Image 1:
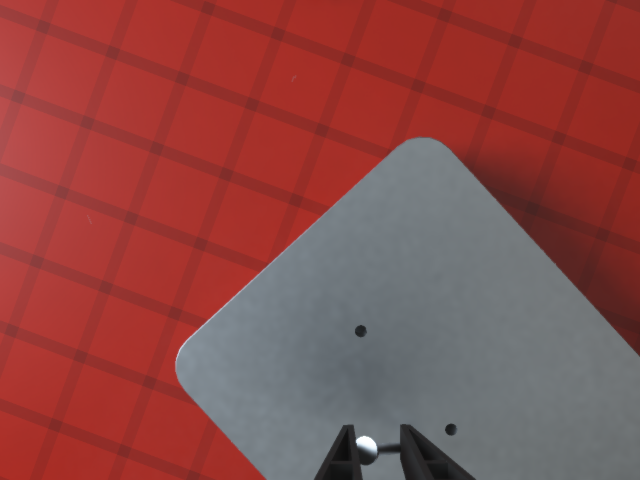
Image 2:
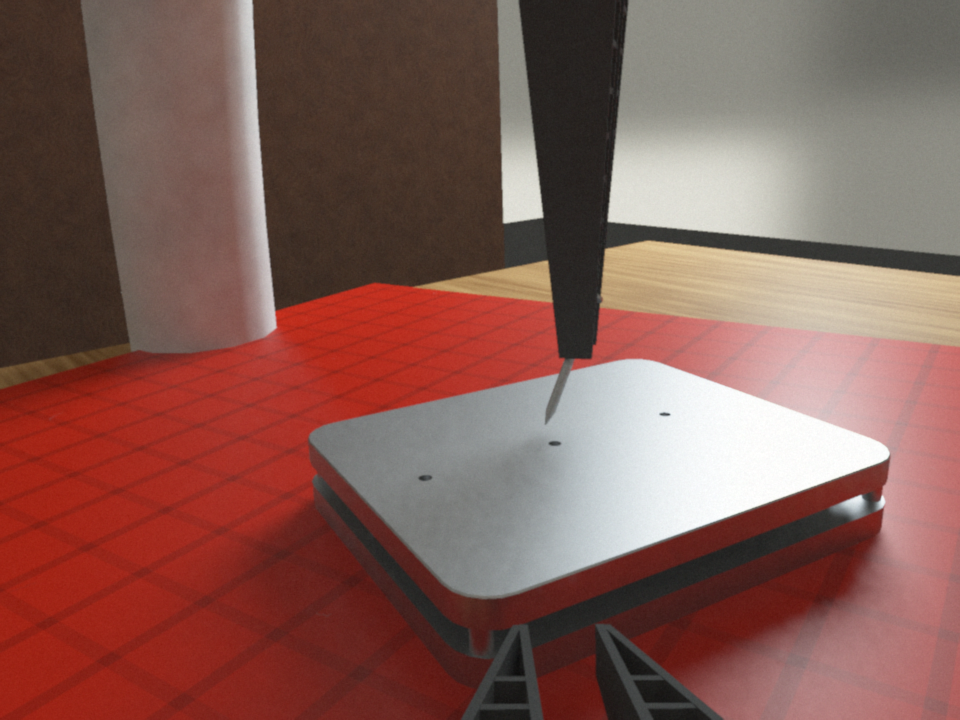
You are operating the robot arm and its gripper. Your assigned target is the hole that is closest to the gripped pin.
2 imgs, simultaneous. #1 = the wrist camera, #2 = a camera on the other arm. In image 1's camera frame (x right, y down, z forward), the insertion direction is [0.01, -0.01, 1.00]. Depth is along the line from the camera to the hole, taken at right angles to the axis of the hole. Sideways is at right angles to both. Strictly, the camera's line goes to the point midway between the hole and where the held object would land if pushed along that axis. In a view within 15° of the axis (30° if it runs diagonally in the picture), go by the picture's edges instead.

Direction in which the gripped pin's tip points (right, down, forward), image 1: [0.51, 0.27, 0.82]
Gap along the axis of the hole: 2.3 mm

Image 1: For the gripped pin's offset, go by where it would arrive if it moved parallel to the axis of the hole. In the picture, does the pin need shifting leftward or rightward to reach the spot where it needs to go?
It needs shifting rightward.

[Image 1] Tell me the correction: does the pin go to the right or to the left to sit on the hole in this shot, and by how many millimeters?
To the right, 8.8 millimeters
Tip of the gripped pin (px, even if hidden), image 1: [426, 445]

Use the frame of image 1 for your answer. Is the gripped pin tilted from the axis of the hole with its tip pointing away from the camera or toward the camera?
Away
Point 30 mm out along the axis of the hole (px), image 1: [478, 472]
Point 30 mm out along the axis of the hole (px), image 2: [553, 341]

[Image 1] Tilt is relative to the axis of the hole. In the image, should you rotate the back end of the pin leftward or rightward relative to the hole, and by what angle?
Rightward, 18°
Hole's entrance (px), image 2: [554, 443]
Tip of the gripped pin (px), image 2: [545, 424]
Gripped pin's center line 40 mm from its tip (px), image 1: [367, 450]
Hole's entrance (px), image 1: [451, 429]
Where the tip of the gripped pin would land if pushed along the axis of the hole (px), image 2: [545, 432]
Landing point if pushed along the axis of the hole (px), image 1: [425, 442]

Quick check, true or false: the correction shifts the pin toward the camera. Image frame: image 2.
True

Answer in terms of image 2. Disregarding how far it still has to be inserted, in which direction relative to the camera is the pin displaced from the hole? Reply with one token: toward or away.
away
